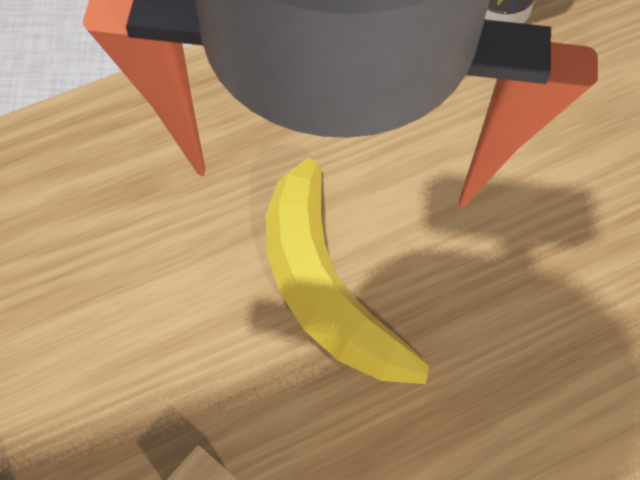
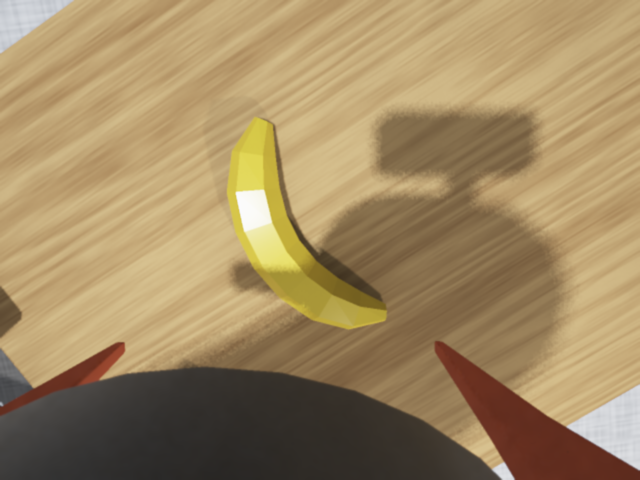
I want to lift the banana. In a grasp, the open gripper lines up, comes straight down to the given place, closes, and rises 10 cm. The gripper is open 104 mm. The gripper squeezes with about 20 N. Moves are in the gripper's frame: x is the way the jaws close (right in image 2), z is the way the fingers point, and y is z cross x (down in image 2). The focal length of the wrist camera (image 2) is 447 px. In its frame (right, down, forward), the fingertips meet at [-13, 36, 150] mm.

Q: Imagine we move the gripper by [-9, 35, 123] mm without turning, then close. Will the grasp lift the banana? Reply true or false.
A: false

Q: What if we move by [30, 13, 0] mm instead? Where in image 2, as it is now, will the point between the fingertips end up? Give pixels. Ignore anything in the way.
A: [368, 383]

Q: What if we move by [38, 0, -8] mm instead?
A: [398, 355]
